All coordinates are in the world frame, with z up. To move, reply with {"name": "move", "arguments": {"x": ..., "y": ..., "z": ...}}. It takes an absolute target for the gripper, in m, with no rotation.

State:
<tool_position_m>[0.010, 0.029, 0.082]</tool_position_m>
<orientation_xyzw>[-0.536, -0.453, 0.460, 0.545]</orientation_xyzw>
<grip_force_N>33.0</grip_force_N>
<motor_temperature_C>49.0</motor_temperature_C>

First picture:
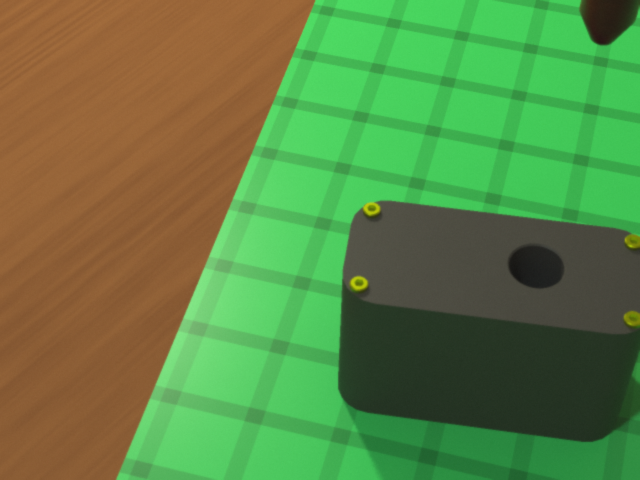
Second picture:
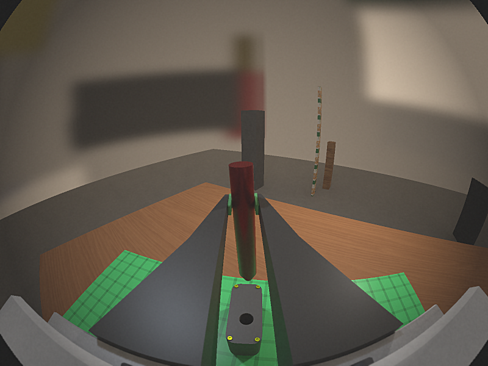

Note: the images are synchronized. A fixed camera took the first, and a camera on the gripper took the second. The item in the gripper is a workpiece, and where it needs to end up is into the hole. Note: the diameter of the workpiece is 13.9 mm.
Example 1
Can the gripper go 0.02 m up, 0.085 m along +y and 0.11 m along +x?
{"name": "move", "arguments": {"x": 0.120, "y": 0.114, "z": 0.102}}
